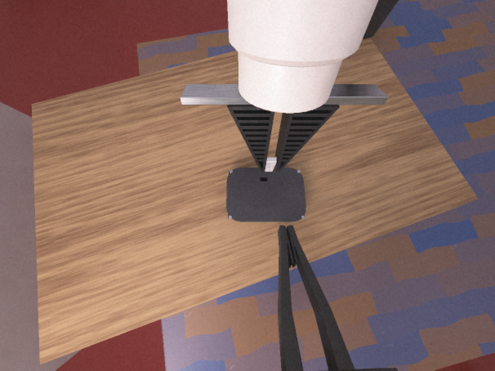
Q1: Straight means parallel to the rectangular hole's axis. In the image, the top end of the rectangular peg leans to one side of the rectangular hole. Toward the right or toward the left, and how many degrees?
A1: Toward the left, 4°

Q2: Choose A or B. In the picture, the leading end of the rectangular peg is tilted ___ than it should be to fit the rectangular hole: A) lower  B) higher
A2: B

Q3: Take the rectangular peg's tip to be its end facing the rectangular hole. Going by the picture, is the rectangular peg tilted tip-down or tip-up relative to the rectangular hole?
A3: tip-up

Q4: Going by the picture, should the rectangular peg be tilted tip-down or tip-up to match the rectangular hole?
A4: tip-down
